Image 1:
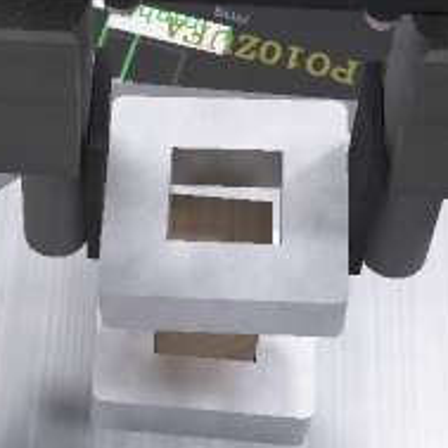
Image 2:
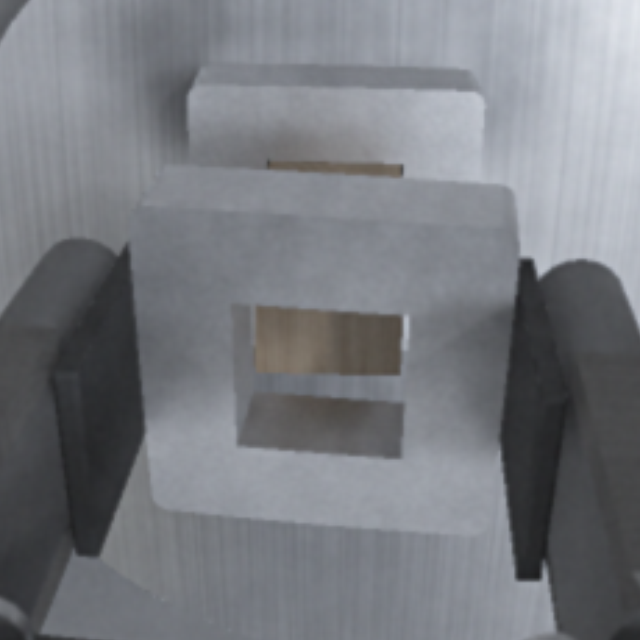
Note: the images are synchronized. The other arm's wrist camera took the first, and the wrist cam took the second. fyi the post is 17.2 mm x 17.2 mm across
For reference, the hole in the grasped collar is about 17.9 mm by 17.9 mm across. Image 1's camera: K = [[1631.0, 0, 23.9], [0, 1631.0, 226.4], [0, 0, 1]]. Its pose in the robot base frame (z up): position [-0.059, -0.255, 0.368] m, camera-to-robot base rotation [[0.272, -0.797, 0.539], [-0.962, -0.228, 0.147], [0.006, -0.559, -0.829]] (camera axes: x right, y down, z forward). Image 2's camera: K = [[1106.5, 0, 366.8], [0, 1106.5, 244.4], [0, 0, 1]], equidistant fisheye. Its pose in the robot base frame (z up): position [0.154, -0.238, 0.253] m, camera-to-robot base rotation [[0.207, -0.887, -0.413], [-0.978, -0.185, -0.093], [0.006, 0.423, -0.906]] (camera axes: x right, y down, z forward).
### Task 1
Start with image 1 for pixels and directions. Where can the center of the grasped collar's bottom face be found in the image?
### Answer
(224, 231)

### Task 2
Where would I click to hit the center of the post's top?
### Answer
(220, 239)

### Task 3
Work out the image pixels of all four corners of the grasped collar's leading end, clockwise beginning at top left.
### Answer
(115, 134), (341, 140), (343, 339), (99, 328)

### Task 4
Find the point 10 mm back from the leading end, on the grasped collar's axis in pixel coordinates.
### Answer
(225, 197)

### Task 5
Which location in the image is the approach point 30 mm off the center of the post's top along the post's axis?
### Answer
(241, 129)

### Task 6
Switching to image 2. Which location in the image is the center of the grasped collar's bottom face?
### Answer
(330, 331)

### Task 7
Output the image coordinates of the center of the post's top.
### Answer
(329, 310)

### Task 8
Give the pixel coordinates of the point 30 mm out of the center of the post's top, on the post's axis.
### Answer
(321, 467)

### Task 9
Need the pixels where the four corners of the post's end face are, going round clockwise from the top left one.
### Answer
(252, 240), (407, 244), (400, 376), (255, 372)

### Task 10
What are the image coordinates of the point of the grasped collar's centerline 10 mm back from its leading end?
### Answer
(319, 380)

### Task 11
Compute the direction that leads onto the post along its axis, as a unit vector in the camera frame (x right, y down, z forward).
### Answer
[-0.01, -0.42, 0.91]

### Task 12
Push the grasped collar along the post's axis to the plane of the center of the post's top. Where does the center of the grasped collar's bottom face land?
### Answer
(331, 316)

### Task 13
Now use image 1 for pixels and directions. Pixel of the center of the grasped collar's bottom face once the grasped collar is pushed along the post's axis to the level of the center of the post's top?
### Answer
(222, 243)

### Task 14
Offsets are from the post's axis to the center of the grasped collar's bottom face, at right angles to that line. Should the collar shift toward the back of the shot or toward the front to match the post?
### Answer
Toward the back

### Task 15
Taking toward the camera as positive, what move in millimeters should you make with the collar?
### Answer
-0.7 mm

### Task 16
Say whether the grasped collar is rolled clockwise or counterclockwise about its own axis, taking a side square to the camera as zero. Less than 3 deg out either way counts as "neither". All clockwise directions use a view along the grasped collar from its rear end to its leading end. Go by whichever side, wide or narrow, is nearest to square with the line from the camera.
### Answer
neither

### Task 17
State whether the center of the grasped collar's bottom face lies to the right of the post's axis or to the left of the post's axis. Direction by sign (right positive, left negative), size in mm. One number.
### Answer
0.4

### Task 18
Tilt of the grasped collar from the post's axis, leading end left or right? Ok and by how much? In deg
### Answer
Right, 5 deg

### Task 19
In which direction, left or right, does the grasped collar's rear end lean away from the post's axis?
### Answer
Left
